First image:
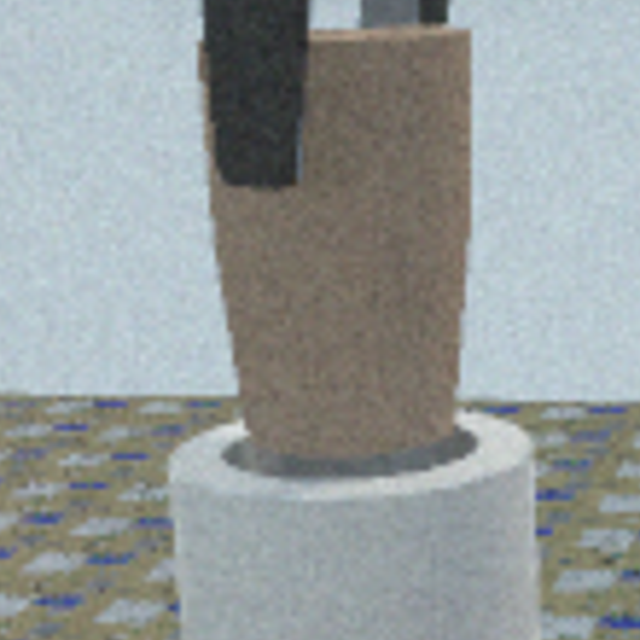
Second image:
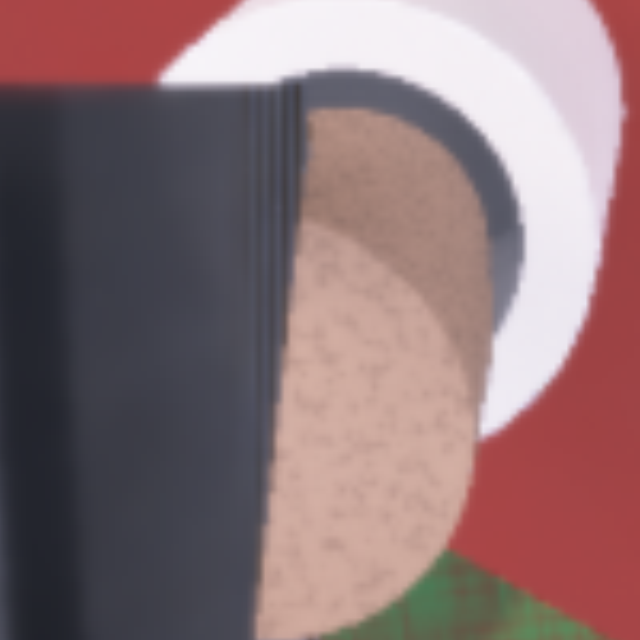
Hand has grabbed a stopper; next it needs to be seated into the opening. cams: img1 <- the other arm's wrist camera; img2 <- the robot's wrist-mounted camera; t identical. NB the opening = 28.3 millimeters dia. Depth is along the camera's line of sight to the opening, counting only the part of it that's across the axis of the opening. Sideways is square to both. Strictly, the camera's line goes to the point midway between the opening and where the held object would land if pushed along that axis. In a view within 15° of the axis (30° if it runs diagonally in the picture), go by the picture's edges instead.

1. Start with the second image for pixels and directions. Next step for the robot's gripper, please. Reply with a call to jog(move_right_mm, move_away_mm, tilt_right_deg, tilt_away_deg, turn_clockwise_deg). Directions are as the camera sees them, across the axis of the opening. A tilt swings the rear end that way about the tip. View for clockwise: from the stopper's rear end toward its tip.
jog(-0.2, 0.1, 0, 0, 0)
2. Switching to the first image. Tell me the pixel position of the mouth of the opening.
(350,446)
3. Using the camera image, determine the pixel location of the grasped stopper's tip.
(350,431)
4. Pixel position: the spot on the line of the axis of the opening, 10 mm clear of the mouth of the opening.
(345,356)
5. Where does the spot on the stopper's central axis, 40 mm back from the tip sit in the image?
(335,59)
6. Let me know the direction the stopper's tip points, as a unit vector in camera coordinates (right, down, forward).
[0.01, 0.98, 0.20]
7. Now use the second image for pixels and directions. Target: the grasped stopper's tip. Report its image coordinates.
(347,246)
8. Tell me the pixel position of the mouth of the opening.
(348,240)
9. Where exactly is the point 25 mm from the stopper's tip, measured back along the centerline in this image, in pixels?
(291,344)
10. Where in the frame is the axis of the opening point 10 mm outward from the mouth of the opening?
(328,275)
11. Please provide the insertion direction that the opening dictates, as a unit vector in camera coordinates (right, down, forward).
[0.10, -0.15, 0.98]
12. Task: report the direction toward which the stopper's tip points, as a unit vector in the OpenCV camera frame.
[0.10, -0.15, 0.98]
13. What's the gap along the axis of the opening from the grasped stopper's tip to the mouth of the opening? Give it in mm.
2 mm
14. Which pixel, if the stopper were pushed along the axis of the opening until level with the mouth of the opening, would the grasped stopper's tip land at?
(350,240)
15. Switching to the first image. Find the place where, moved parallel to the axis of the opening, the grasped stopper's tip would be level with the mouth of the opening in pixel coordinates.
(351,447)
